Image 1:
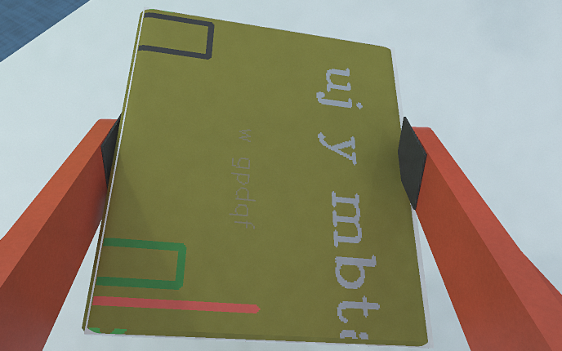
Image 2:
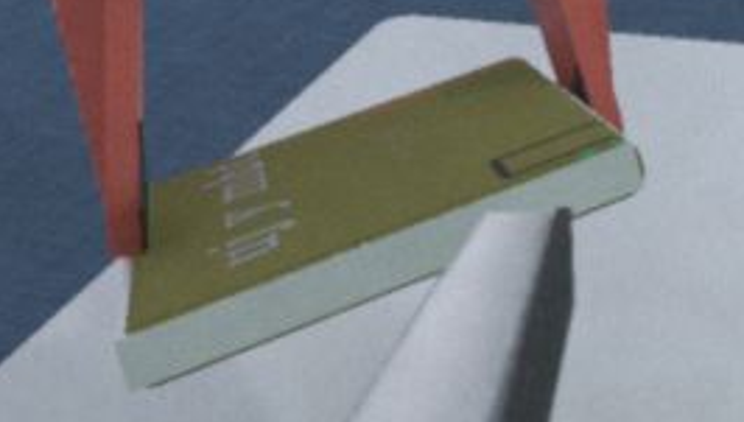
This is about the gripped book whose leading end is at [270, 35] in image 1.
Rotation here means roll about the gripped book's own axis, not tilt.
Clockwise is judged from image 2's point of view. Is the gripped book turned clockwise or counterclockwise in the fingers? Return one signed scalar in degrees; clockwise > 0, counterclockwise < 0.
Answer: -13
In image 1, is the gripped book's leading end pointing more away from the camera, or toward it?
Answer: away
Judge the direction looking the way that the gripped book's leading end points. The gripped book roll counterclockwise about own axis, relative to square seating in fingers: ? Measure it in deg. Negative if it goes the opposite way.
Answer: -13
